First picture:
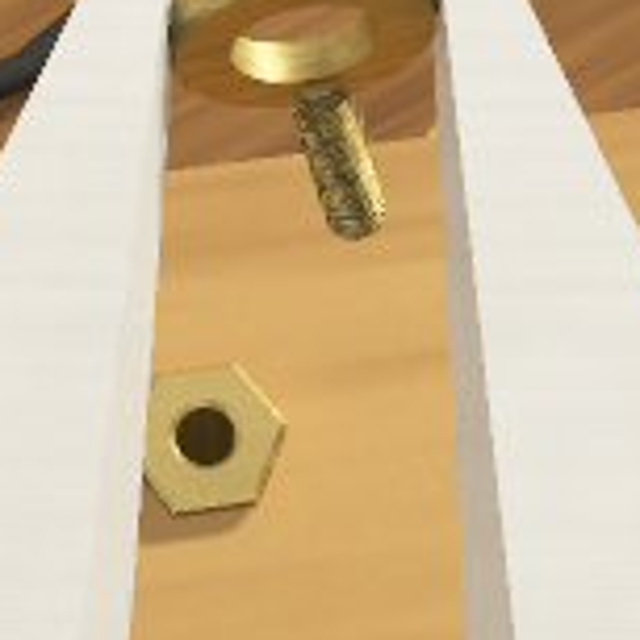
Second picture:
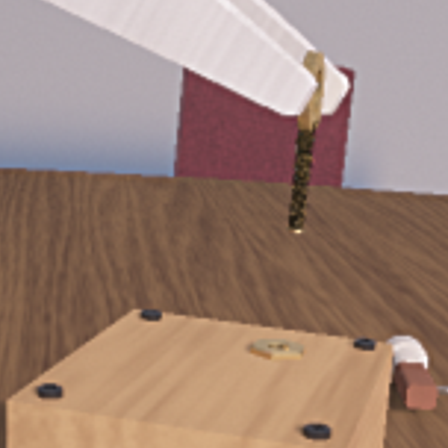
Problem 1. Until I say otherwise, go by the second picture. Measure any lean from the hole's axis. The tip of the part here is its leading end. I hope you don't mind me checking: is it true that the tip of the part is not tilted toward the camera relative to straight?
No

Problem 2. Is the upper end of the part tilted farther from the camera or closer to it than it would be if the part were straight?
farther

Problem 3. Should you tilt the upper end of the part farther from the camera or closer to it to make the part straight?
closer

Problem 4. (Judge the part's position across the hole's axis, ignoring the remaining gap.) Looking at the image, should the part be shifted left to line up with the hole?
Yes

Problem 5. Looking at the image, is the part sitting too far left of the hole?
No

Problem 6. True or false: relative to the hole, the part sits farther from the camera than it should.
False

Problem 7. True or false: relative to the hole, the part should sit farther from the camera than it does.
True
